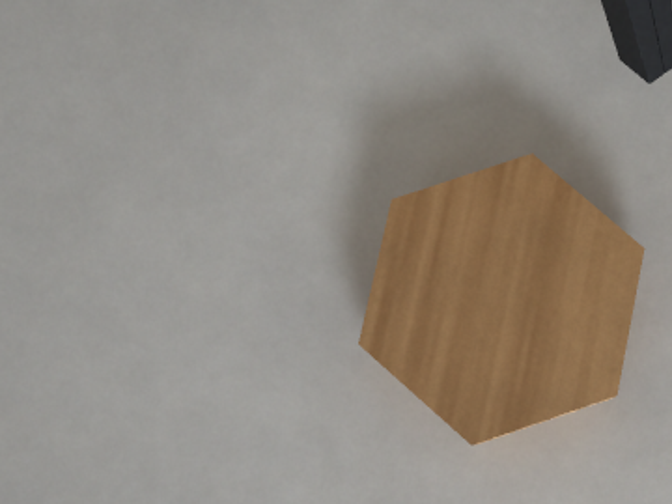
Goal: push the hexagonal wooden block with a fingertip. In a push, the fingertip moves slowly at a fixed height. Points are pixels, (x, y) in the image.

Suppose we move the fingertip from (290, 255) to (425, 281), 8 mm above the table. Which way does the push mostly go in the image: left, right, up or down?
right

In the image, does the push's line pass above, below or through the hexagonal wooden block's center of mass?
Through it

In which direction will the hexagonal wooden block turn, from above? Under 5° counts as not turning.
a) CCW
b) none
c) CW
b
